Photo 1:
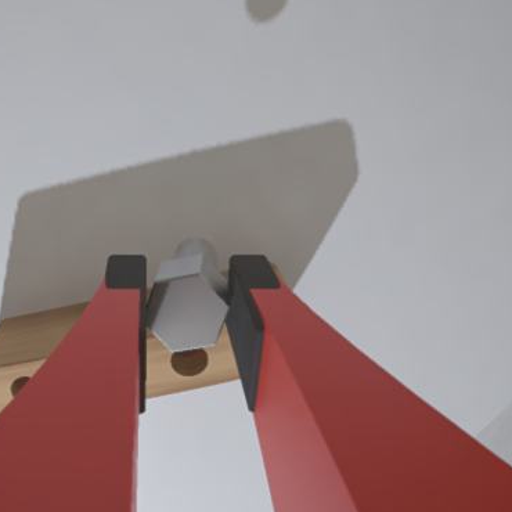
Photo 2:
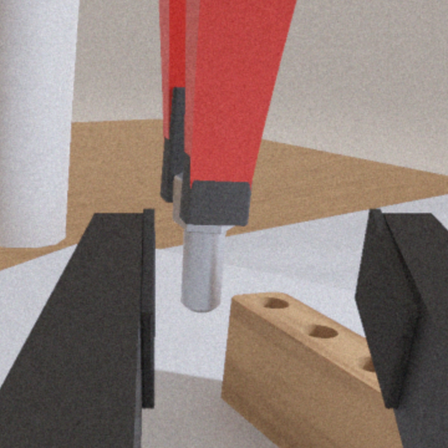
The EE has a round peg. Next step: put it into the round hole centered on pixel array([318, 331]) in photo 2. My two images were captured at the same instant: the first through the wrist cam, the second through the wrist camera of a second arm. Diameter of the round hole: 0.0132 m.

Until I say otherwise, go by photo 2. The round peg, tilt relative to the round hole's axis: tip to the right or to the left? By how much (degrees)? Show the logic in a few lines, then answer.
Tip at (200, 306)
20 mm back along its center line: (203, 249)
If it were straight, that would be at (206, 246)
The difference has a component of 1.3 px to the left
At about 3.18 px/mm, that's 1.3 / 3.18 = 0.4 mm
Its rear end leans asin(0.4 / 20) = 1° that way, so its tip points to the right
So: 1 degree right

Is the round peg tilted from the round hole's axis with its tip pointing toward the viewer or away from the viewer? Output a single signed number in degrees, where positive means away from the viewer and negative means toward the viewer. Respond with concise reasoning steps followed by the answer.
If it were straight, the round peg would be seen about 71° from end-on
It's seen about 63° from end-on
Its rear end leans 71 - 63 = 8° toward the viewer, so its tip points away from the viewer
So: 8

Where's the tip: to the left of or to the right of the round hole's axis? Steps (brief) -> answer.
Tip at (200, 306), round hole at (318, 331)
Gap along the axis ≈ 8.7 mm
Pushed straight in, it lands at (197, 331)
Its miss has a component of 119.8 px to the left
Scale that way ≈ 3.05 px/mm
Offset = 119.8 / 3.05 = 39.3 mm
So: Left

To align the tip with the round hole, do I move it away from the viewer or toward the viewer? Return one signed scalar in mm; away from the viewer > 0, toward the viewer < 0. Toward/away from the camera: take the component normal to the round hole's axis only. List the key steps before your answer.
Photo 2: tip at (200, 306), round hole at (318, 331)
Photo 1: tip at (195, 256), round hole at (189, 360)
Let g be the gap along the axis, d the offset away from photo 2's camera, and s the offset to the right in photo 2
s ≈ -39.3 mm
In photo 2 it looks 2.4 mm out along the axis: 0.94 g + 0.33 d + 0.02 s = 2.4
In photo 1 it looks 5.9 mm across the axis (right is positive): 0.88 d - 0.48 s = 5.9
Solving: g = 8.6 mm, d = -14.7 mm
So: 14.7
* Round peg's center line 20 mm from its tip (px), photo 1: (192, 278)
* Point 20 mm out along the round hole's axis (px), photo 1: (193, 394)
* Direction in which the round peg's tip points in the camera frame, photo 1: [0.16, -0.26, 0.95]
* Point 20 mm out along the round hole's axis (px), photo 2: (326, 274)
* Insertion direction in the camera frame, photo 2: [-0.08, 0.95, 0.29]
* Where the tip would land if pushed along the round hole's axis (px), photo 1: (193, 246)
